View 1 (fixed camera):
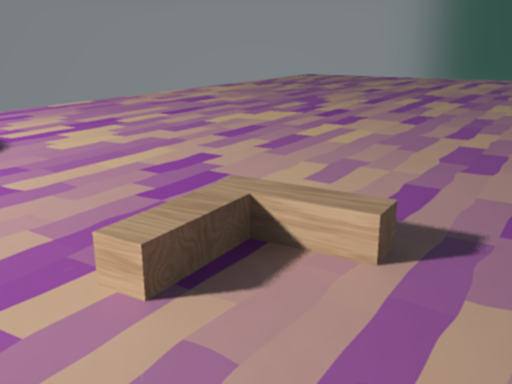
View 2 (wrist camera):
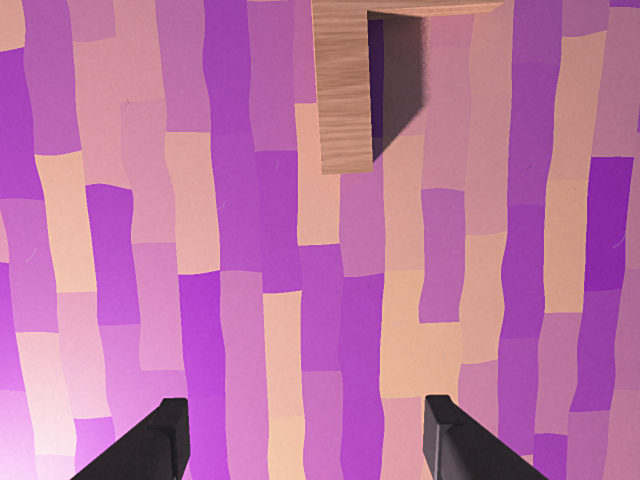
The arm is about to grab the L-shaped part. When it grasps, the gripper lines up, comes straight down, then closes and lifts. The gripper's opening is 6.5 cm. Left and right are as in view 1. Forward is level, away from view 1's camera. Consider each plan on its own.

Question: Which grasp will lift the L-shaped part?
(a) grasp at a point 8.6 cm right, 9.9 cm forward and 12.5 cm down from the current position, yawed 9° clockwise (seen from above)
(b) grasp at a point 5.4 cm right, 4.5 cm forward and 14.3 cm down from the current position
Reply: (b)
